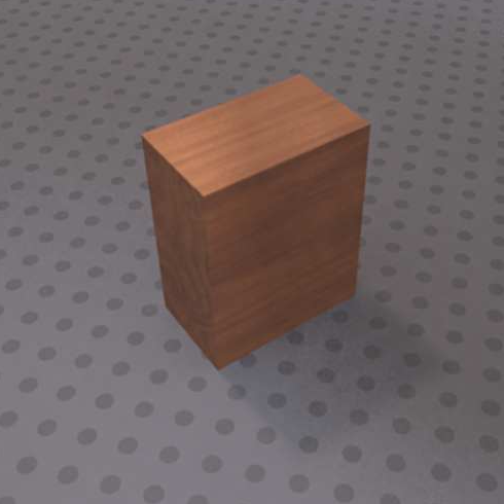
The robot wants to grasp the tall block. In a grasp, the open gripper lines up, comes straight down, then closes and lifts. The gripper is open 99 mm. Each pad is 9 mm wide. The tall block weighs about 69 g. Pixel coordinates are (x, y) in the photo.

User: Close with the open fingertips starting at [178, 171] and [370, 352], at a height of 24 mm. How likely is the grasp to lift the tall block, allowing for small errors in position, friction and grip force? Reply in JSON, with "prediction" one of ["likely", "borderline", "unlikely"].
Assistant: {"prediction": "likely"}
